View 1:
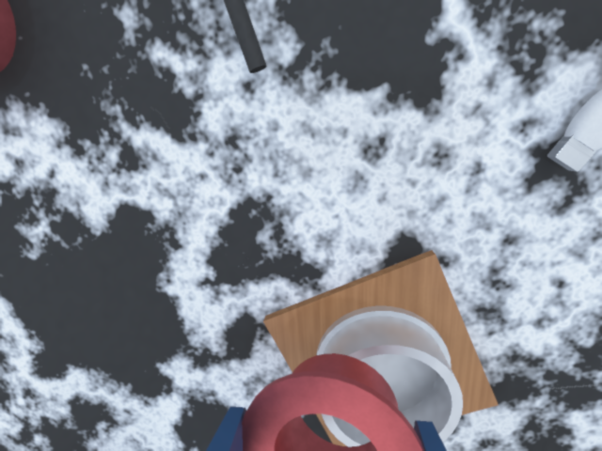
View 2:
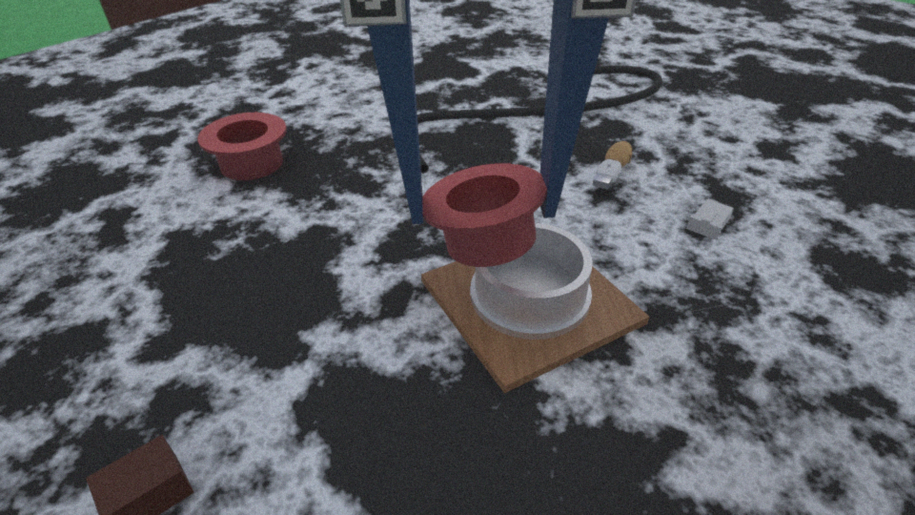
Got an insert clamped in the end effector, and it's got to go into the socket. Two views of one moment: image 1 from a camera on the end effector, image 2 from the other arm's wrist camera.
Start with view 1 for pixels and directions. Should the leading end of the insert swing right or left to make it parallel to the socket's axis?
Left

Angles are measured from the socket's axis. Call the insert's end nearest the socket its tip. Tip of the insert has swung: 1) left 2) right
2

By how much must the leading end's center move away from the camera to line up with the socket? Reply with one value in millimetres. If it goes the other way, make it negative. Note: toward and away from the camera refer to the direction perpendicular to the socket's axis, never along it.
6.4

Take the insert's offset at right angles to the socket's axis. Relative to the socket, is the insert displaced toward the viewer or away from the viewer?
Toward the viewer

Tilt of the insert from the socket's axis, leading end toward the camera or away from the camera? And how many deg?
Away, 8°

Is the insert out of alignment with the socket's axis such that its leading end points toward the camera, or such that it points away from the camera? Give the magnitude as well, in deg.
Away, 8°

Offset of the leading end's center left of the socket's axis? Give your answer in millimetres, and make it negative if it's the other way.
15.3
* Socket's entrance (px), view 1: [389, 405]
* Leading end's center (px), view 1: [339, 406]
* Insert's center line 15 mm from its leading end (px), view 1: [330, 445]
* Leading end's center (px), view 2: [491, 240]
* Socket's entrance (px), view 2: [533, 257]
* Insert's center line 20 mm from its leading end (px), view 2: [482, 194]
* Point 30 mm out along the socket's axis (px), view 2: [539, 192]
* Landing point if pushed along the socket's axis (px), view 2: [491, 252]
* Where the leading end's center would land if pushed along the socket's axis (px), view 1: [339, 390]

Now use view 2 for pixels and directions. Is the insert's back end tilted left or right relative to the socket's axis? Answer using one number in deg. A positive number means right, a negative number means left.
-11

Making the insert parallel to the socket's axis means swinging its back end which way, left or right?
Right
